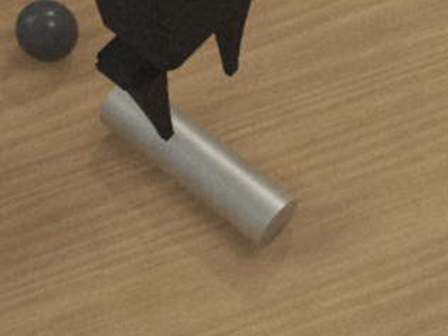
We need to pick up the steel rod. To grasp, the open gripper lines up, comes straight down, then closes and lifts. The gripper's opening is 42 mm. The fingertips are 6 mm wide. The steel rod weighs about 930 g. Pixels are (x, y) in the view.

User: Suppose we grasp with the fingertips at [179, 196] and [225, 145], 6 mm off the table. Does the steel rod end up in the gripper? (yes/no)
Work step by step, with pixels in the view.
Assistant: Way in: clear.
The fingers overlap it by 30 mm from their tips.
Width at the pads: 34 mm
Once gripped, the pads press on it head-on.
Weight: about 930 g
Center of mass: [197, 160], 2 mm horizontally from the middle of where it's gripped
The pads can hold that.
Answer: yes
